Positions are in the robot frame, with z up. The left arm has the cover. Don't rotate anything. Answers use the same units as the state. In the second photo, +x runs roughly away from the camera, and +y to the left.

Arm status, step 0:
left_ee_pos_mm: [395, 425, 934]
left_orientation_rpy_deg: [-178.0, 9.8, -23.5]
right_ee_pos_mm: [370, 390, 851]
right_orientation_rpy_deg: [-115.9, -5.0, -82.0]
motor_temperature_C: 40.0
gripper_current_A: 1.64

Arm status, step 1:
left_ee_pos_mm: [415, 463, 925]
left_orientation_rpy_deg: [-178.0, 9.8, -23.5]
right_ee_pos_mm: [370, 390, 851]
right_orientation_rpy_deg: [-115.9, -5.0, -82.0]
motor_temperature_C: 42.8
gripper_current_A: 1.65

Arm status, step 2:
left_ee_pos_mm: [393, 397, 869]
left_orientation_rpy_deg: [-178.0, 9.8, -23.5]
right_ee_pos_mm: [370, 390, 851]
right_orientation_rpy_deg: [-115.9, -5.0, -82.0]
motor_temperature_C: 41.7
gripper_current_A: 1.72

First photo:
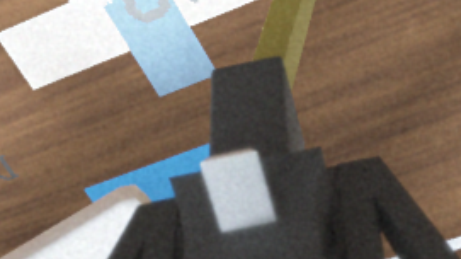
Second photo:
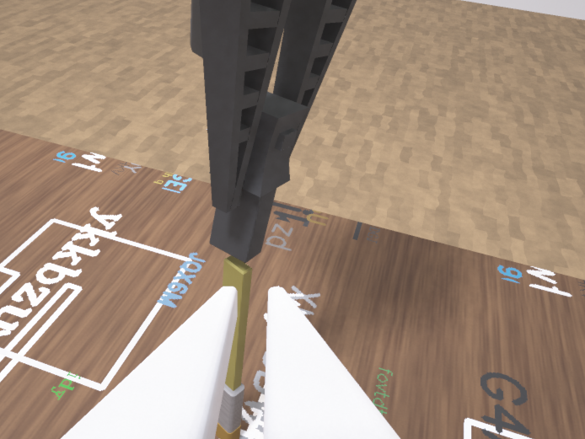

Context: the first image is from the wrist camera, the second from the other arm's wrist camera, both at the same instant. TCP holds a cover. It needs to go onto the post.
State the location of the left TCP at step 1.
[415, 463, 925]
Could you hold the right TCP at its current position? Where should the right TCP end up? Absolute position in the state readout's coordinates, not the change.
[370, 390, 851]
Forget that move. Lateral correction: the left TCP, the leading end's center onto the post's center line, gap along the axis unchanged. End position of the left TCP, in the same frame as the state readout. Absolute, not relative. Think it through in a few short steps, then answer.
Now at [393, 397, 869]
Move by [-1, -1, 0]
x: 393 - 1 = 392
y: 397 - 1 = 396
z: 869 + 0 = 869
So: [392, 396, 869]
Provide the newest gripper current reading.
1.72 A
